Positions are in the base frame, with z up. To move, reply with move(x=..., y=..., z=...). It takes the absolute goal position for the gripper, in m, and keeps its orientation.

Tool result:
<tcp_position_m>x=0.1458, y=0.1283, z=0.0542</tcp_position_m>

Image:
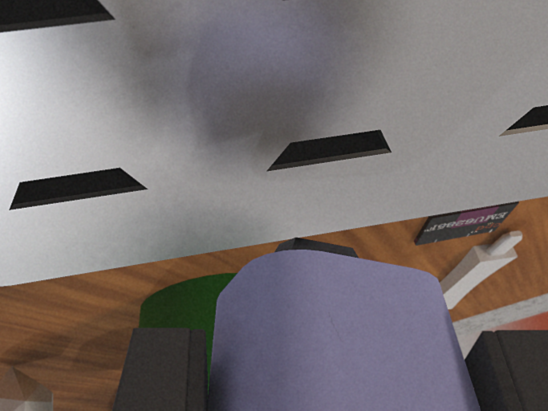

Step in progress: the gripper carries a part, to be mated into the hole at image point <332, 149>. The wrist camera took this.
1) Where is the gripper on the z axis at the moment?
0.0542
